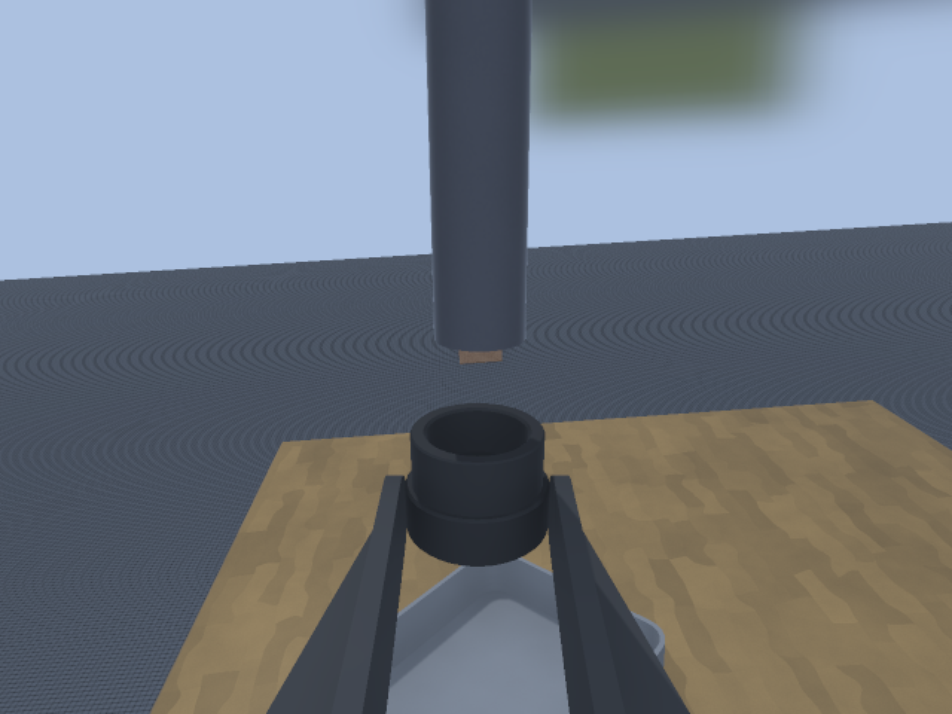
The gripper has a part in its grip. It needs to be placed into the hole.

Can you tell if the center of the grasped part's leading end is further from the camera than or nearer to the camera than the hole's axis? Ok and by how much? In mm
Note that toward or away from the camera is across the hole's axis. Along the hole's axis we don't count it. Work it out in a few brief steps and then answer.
Tip at (479, 337), hole at (477, 429)
Gap along the axis ≈ 20.8 mm
Pushed straight in, it lands at (479, 426)
Its miss has a component of 3.4 px further from the camera
Scale that way ≈ 2.03 px/mm
Offset = 3.4 / 2.03 = 1.7 mm
Final answer: 1.7 mm further
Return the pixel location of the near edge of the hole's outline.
(477, 454)
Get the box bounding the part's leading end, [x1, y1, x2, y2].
[434, 324, 525, 351]
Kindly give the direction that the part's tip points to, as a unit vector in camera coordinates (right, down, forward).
[0.01, 0.95, 0.32]
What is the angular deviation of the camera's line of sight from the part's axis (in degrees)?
73
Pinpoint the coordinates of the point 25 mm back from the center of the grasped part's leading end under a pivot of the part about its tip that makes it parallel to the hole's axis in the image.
(480, 217)
